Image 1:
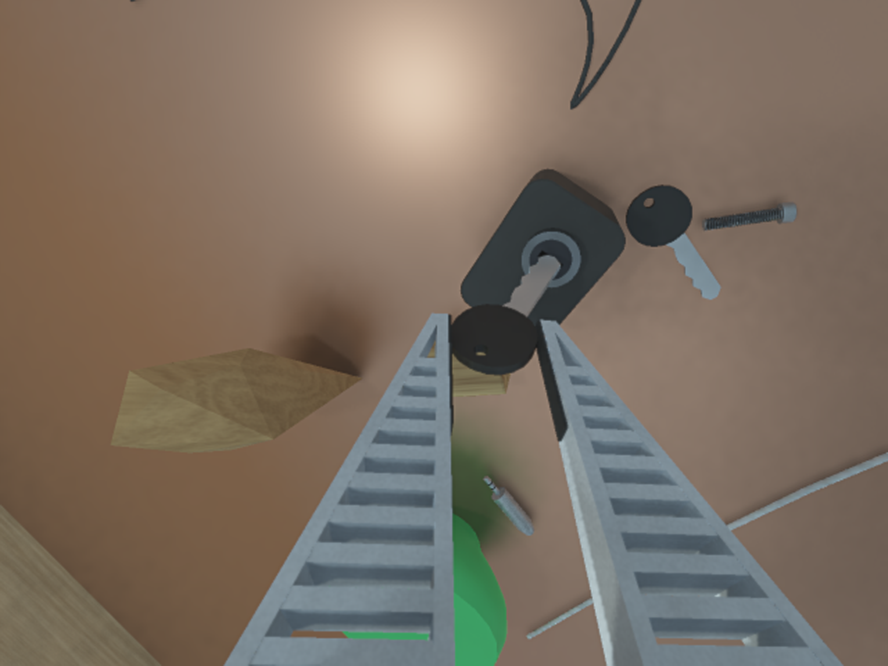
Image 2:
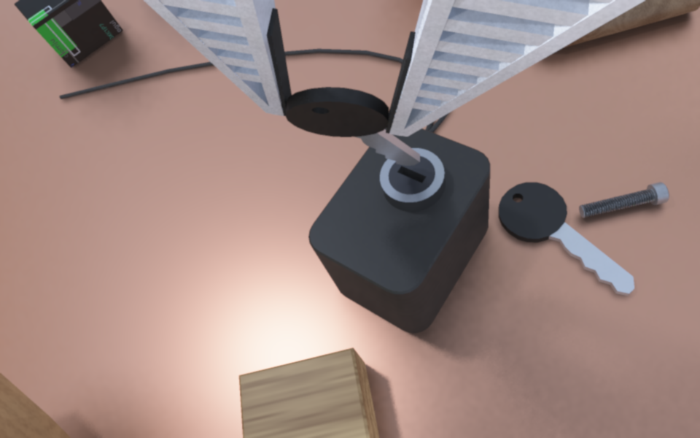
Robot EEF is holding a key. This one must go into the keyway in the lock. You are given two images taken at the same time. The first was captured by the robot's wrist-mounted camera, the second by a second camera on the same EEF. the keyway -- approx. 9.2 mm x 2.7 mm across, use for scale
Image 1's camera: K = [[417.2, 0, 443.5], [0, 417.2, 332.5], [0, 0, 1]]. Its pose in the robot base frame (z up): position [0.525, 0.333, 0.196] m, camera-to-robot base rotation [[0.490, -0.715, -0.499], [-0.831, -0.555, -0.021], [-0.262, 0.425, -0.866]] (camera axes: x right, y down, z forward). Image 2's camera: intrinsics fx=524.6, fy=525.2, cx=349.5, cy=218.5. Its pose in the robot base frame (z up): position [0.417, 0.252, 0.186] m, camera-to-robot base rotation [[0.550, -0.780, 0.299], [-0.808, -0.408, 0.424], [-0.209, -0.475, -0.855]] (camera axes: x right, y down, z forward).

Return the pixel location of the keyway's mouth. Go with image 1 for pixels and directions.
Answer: [550, 260]
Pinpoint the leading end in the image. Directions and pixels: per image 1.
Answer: [550, 259]
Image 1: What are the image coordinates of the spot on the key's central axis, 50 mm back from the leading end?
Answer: [482, 351]
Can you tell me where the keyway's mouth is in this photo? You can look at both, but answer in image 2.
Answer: [411, 174]
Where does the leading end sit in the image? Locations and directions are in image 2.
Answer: [410, 161]
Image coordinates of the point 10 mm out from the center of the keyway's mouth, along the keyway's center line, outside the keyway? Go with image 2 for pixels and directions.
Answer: [408, 156]
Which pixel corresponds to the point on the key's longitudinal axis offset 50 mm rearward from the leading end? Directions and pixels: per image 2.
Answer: [323, 105]
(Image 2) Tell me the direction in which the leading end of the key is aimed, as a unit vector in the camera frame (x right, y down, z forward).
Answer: [0.50, 0.17, 0.85]
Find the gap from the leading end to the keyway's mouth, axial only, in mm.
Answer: 4.4 mm
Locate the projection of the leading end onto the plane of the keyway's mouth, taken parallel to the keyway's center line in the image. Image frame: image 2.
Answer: [412, 169]
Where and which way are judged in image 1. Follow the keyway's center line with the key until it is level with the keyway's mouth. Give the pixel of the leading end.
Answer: [551, 255]
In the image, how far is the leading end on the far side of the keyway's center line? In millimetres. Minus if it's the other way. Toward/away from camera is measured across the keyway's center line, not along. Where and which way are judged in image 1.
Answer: -1.7
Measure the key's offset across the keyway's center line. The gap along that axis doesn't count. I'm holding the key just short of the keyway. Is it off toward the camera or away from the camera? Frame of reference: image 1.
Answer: It's off toward the camera.
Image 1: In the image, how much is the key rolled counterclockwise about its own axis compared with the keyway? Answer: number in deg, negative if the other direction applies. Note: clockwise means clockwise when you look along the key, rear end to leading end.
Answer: +23
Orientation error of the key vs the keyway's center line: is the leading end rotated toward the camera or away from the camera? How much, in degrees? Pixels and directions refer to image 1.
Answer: toward, 18 degrees
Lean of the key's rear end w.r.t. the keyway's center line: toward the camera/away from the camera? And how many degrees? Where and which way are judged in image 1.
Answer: away, 18 degrees
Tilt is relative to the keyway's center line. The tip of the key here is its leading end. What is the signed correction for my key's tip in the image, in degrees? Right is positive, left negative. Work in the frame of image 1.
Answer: -17°
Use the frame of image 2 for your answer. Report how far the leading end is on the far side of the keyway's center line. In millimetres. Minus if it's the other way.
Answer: +1.7
